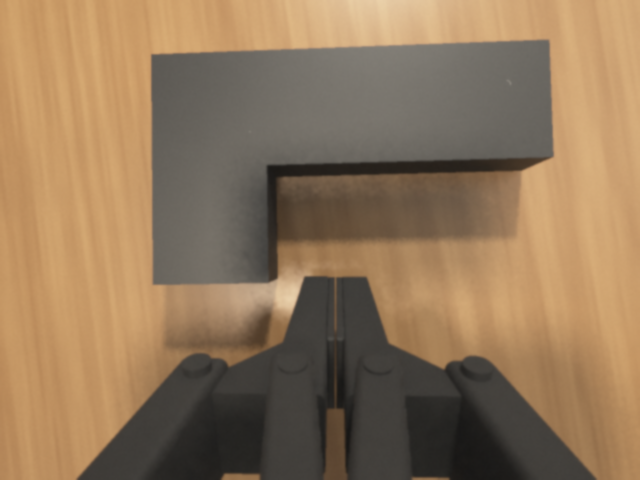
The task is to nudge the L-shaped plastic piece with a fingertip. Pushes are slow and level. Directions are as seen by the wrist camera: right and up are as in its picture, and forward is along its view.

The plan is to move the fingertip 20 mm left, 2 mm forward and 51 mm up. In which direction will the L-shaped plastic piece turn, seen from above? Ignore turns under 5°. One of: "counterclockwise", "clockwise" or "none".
clockwise

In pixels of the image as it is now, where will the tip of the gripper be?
[257, 104]

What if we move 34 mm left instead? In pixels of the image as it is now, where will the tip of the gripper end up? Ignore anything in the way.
[199, 305]

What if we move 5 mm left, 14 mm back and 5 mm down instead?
[312, 339]

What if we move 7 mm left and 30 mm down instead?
[306, 426]

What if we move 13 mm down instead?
[335, 357]

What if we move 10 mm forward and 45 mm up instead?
[334, 134]

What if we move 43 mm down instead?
[335, 477]
